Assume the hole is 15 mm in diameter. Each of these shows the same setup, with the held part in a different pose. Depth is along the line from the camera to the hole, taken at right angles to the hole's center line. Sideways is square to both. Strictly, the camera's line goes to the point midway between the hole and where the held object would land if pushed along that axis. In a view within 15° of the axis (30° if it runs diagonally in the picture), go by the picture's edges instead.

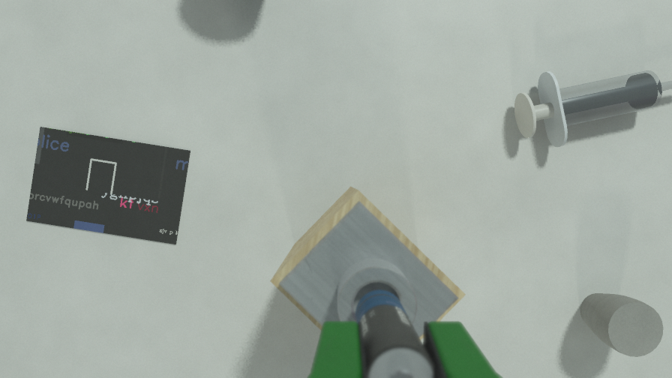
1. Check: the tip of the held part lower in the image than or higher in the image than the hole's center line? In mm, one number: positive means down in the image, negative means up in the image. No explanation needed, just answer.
0.1
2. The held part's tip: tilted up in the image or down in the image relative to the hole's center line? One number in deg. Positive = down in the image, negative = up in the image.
0
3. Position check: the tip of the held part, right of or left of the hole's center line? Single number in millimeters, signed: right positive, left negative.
0.0
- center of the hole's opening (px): [377, 306]
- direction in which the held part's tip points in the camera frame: [0.00, -0.02, 1.00]

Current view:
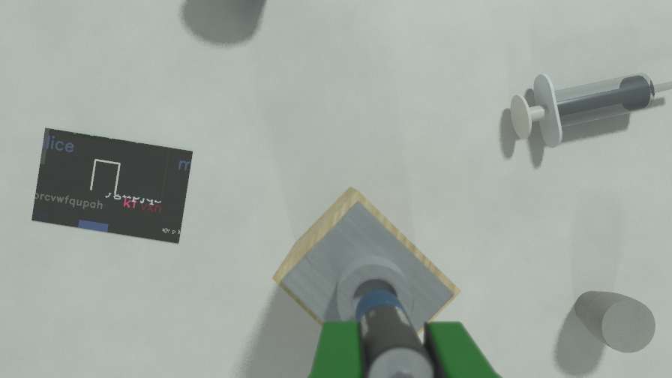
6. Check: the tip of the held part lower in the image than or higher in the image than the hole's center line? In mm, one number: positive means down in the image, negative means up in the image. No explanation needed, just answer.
0.0
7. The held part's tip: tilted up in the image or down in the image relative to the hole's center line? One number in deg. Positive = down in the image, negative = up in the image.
0
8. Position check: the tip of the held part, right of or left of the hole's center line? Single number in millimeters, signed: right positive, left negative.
0.0
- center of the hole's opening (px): [375, 302]
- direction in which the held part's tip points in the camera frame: [0.00, -0.02, 1.00]

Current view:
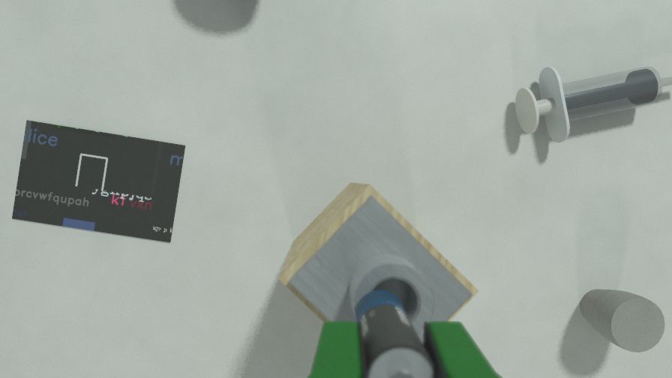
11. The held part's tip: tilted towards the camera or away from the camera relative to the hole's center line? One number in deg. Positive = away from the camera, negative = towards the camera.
1
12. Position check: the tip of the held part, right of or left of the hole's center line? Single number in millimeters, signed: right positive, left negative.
-5.2
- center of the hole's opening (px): [393, 303]
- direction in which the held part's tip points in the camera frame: [0.00, -0.02, 1.00]
